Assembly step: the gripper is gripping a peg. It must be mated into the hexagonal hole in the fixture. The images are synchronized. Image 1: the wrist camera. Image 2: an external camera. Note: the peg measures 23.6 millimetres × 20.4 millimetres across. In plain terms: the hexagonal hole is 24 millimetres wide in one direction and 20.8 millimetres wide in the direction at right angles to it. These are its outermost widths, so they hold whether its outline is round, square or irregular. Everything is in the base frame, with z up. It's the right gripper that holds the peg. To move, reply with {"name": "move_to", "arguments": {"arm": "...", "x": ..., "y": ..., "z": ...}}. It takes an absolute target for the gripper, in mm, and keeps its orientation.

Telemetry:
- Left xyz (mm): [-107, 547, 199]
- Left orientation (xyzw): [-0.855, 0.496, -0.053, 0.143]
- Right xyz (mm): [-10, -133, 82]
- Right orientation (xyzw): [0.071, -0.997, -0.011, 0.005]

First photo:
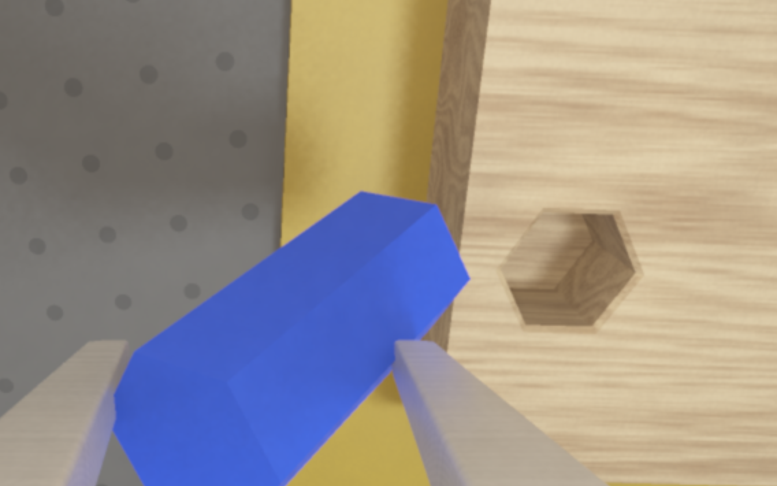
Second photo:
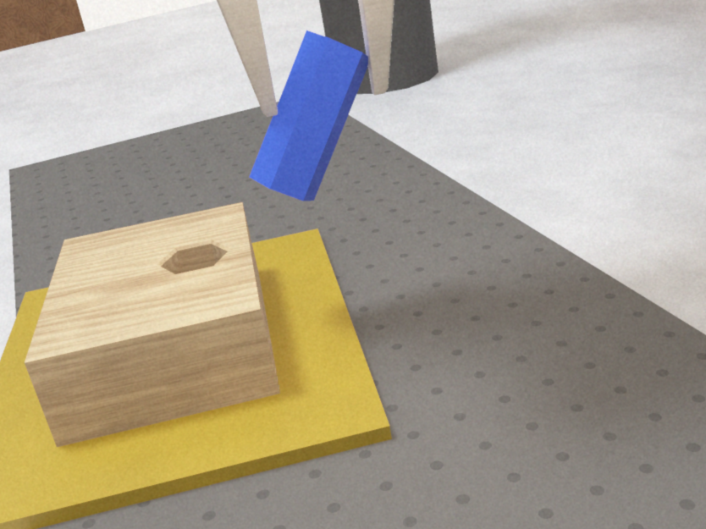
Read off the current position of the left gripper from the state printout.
[-107, 547, 199]
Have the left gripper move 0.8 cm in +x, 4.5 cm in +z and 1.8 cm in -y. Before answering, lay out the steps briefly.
Now at [-107, 547, 199]
Move by [8, -18, 45]
x: -107 + 8 = -99
y: 547 - 18 = 529
z: 199 + 45 = 244
So: {"name": "move_to", "arguments": {"arm": "left", "x": -99, "y": 529, "z": 244}}
